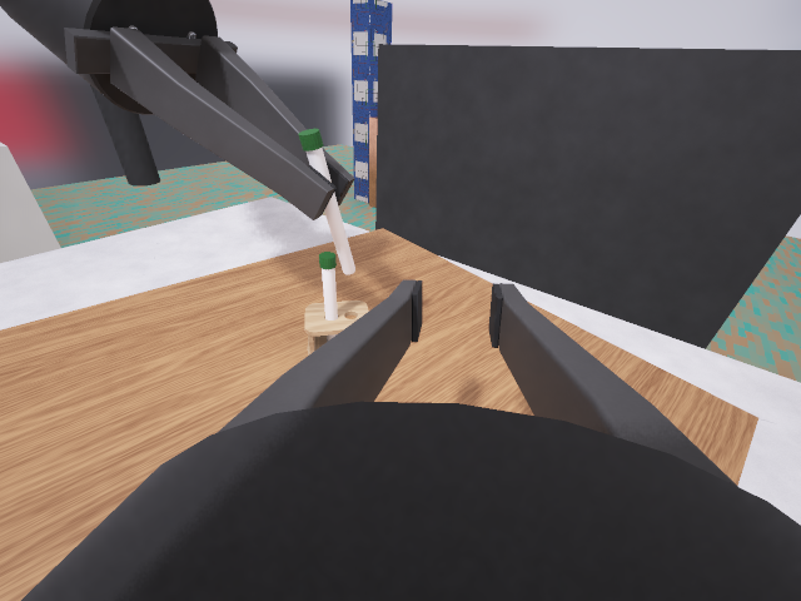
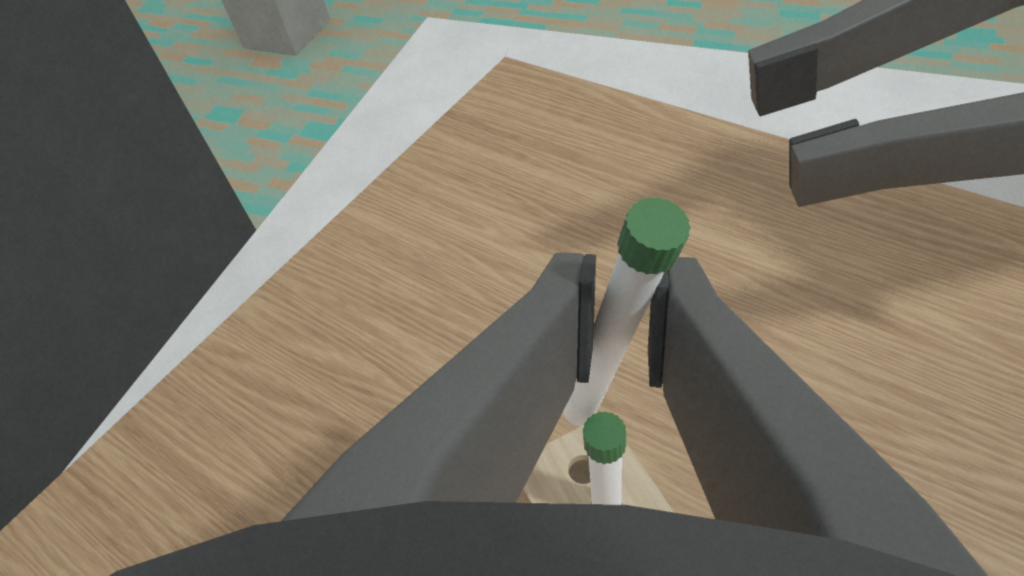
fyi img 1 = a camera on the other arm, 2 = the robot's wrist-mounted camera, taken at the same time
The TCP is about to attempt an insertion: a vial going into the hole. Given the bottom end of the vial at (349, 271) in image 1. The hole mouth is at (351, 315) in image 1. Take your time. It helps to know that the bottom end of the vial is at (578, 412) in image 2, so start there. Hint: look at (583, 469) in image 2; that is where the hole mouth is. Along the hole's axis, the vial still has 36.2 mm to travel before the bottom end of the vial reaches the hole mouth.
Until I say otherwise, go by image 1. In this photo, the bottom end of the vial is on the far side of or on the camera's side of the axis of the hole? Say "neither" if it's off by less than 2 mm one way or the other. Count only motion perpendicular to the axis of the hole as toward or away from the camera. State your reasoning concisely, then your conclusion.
Image 1: lower end at (349, 271), hole at (351, 315)
Image 2: lower end at (578, 412), hole at (583, 469)
Let g be the gap along the axis, d the offset away from image 1's camera, and s the offset to the right in image 1
s ≈ -0.1 mm
In image 1 it looks 29.3 mm out along the axis: 0.81 g + 0.59 d = 29.3
In image 2 it looks 0.1 mm across the axis (right is positive): -0.93 d - 0.37 s = 0.1
Solving: g = 36.2 mm, d = -0.1 mm
Answer: neither
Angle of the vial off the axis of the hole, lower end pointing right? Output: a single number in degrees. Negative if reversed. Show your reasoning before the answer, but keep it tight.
Lower end at (349, 271)
50 mm back along its center line: (329, 201)
If it were straight, that would be at (347, 196)
The difference has a component of 18.1 px left
At about 1.75 px/mm, that's 18.1 / 1.75 = 10.3 mm
Its rear end leans asin(10.3 / 50) = 12° that way, so its lower end points right
Answer: 12
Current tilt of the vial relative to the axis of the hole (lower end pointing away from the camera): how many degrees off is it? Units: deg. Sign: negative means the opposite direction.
6
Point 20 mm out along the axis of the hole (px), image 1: (350, 291)
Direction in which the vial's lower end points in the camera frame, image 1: [0.14, 0.74, 0.65]
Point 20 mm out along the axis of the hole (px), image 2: (580, 439)
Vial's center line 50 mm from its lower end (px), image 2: (614, 327)
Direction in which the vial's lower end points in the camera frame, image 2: [-0.06, 0.50, 0.86]
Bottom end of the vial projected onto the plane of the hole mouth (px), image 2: (583, 469)
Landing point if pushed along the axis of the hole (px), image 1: (351, 315)
